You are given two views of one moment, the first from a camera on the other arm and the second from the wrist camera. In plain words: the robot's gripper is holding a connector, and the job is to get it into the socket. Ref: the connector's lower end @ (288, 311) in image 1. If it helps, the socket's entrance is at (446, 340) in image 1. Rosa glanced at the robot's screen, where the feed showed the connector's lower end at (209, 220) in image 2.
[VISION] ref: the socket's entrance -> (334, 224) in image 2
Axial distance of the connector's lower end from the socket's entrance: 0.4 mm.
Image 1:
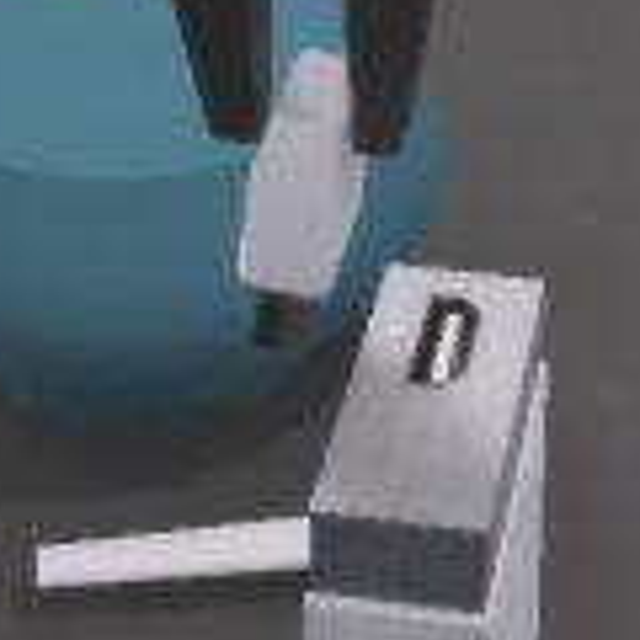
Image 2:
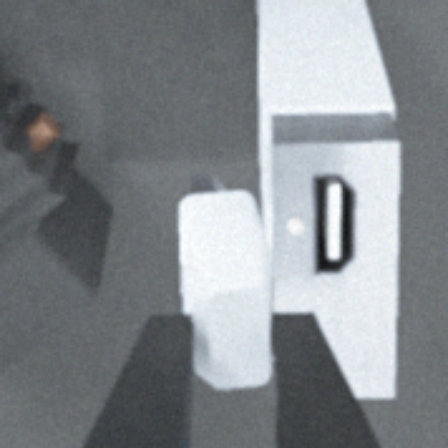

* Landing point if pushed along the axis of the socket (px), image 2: (209, 218)
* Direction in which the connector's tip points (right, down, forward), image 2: [-0.13, -0.30, 0.94]
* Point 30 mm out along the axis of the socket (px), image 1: (449, 93)
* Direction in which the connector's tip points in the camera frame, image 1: [-0.14, 0.88, 0.45]
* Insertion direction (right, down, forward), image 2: [0.01, -0.31, 0.95]
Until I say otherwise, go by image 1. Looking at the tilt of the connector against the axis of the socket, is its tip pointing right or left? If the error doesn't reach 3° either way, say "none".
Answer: Left
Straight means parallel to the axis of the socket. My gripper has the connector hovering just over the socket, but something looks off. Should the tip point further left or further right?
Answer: Further right.
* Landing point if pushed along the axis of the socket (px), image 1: (288, 315)
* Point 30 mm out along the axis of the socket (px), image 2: (353, 354)
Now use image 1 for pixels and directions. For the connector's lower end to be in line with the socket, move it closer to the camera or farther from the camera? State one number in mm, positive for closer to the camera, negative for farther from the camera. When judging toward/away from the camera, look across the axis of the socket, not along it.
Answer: +5
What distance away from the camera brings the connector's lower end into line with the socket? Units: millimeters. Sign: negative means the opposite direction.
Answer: -5
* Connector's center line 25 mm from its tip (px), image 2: (235, 323)
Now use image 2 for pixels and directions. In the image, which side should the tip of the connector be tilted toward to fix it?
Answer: Right
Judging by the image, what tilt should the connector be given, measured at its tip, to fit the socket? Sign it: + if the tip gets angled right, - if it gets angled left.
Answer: 8°
